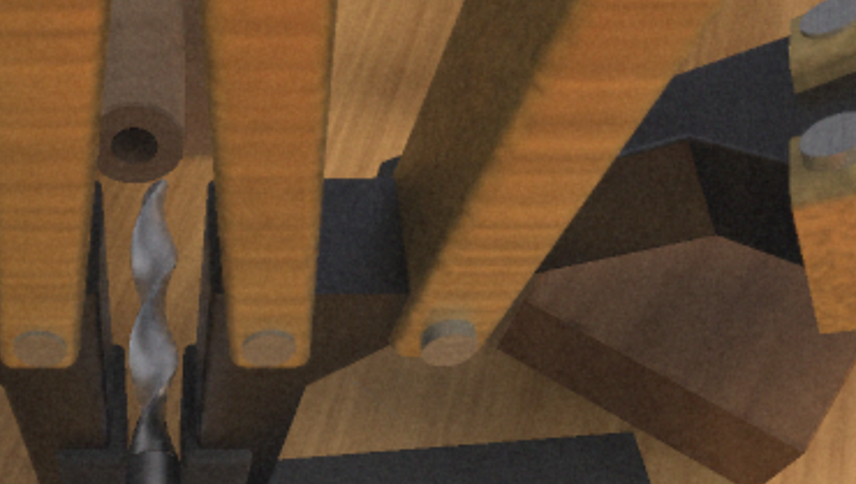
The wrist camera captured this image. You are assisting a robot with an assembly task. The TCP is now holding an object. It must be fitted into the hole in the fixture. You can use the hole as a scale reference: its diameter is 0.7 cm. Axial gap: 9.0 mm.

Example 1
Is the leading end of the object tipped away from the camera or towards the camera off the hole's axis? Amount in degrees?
0°
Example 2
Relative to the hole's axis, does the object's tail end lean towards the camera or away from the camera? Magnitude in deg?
0°
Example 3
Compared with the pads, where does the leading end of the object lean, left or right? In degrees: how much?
0°
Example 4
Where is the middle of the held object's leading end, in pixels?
(154, 195)
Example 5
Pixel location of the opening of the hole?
(134, 146)
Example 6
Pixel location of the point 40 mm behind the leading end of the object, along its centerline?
(153, 438)
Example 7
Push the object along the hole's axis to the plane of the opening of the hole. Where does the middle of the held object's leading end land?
(154, 148)
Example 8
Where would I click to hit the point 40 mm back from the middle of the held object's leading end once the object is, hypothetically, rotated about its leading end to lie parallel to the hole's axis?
(153, 438)
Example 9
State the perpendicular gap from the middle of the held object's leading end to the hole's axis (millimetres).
3.0 mm
